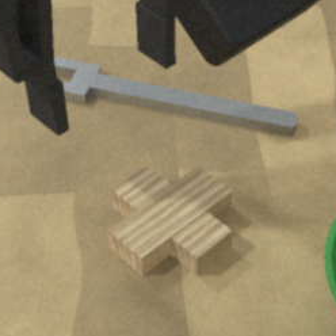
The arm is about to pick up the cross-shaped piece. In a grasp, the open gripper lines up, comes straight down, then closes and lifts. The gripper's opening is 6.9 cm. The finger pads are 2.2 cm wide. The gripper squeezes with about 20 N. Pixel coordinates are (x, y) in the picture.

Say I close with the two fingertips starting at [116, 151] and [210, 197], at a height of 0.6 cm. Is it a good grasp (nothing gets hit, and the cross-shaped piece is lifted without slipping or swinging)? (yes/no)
no
